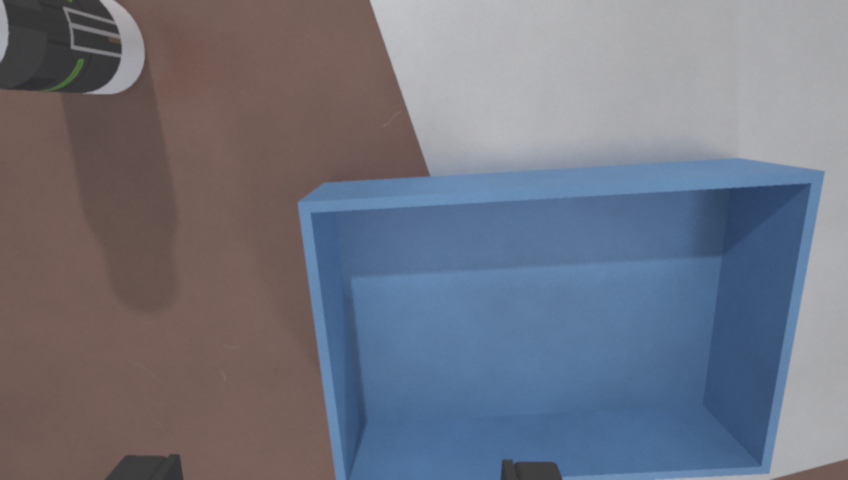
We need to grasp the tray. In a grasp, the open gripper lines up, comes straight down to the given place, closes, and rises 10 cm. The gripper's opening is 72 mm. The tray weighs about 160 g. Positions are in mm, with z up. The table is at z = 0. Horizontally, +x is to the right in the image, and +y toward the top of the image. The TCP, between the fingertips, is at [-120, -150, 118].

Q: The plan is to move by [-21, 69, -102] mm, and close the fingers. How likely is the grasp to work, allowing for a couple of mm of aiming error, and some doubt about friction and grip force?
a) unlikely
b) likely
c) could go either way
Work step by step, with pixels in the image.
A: Open fingertips: [235, 140] and [414, 144]
Their height above the table: 16 mm
Way in: clear.
Between the pads: nothing. They close 9 mm to the side of it.
Answer: a
